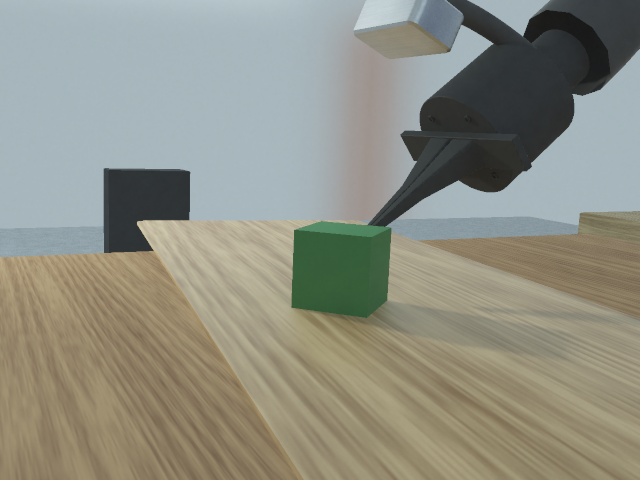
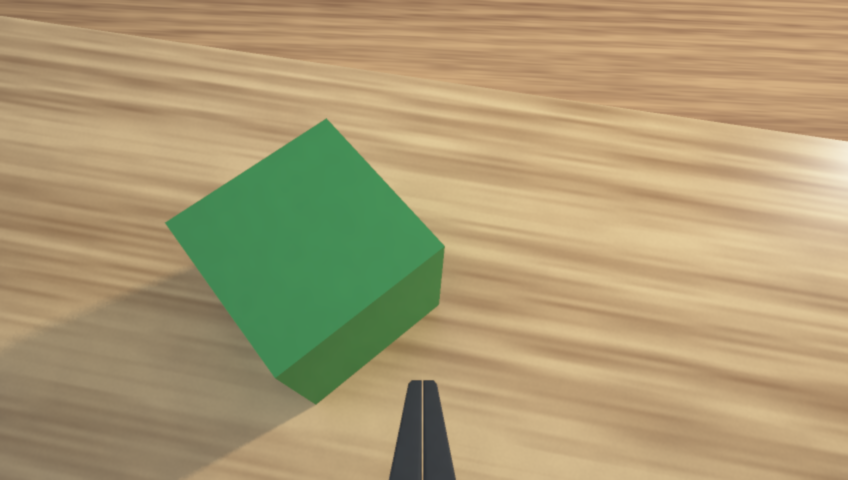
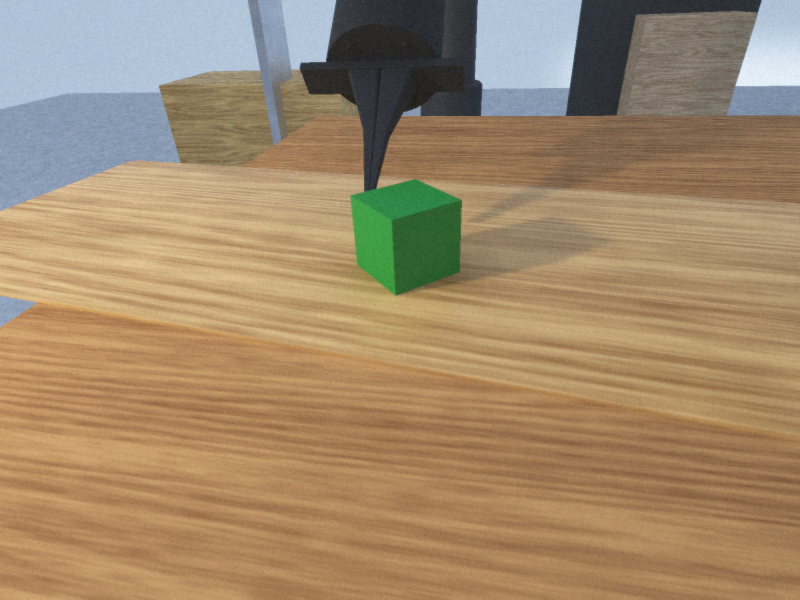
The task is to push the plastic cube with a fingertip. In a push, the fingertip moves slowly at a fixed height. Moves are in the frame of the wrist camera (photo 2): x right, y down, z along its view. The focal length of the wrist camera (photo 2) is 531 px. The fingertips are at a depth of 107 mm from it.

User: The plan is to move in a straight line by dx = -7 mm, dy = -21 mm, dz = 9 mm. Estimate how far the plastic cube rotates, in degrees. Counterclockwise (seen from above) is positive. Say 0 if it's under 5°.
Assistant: 10

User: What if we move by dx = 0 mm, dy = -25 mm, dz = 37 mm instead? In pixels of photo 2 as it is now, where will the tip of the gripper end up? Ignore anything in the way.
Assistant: (422, 255)

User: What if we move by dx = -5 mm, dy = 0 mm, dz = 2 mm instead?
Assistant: (397, 382)

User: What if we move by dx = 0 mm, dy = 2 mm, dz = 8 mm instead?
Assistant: (422, 384)
